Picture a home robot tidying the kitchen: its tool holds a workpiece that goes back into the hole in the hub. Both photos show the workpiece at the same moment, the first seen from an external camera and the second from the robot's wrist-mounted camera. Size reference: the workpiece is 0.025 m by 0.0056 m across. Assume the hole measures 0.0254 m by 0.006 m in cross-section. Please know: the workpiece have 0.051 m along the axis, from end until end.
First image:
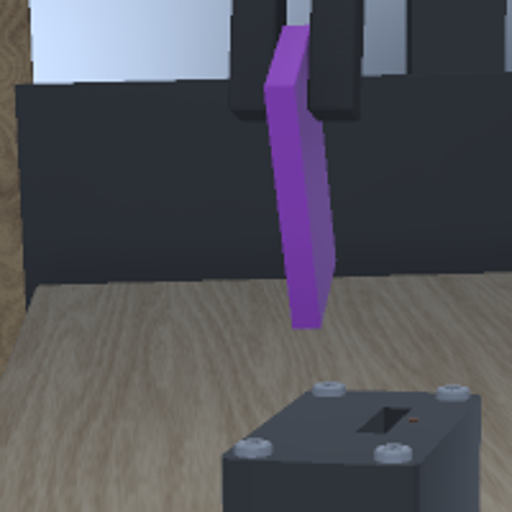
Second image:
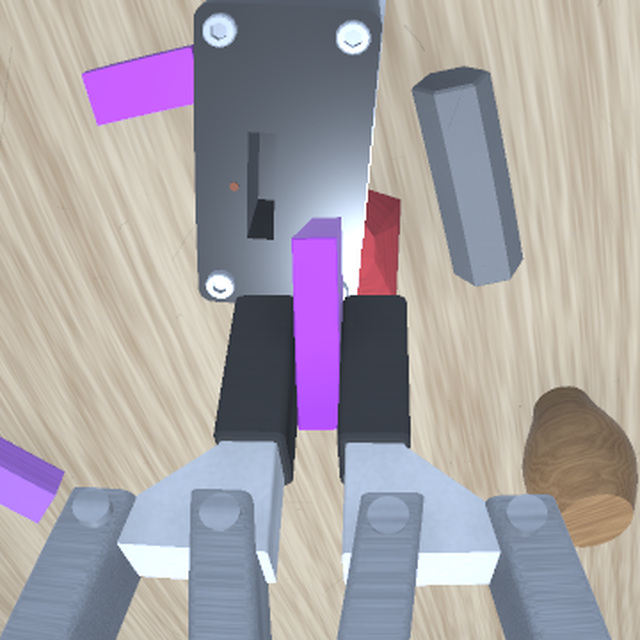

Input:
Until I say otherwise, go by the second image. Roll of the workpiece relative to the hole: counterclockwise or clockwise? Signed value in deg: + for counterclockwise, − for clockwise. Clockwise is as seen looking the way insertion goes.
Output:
6

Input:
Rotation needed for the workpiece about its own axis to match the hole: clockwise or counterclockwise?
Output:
clockwise

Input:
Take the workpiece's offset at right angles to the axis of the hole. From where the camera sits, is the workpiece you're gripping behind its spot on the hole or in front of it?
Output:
Behind

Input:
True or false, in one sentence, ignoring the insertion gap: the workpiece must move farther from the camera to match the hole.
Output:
False, it must not move farther from the camera.

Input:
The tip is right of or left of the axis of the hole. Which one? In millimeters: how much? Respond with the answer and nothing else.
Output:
right, 16.9 mm

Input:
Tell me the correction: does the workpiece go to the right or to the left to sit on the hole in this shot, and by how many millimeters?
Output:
To the left, 16.9 millimeters

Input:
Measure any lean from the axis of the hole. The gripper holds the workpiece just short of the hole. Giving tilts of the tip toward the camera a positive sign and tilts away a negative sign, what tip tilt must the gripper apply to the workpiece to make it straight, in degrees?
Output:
+24°

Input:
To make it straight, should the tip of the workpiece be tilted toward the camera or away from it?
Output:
The tip should be tilted 24° toward the camera.

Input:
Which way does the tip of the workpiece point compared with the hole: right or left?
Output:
Right

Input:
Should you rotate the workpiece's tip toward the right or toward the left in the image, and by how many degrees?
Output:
Toward the left, 4°
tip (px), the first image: x=314, y=295
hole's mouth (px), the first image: x=384, y=420
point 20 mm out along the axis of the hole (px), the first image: x=384, y=318
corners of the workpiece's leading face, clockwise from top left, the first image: x=308, y=262, x=336, y=261, x=321, y=329, x=292, y=329
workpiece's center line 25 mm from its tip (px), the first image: x=302, y=183
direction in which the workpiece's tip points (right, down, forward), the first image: [0.12, 0.76, 0.64]
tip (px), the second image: x=328, y=281
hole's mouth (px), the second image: x=261, y=187
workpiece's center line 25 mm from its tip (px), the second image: x=323, y=302
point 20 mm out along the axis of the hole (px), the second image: x=248, y=230
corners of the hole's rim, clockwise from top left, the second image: x=248, y=131, x=276, y=133, x=273, y=240, x=246, y=238
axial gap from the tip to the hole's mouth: 23.1 mm
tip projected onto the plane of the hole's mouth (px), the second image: x=332, y=227
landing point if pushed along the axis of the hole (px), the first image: x=316, y=409

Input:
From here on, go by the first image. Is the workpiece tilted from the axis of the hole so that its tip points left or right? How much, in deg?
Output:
right, 5°
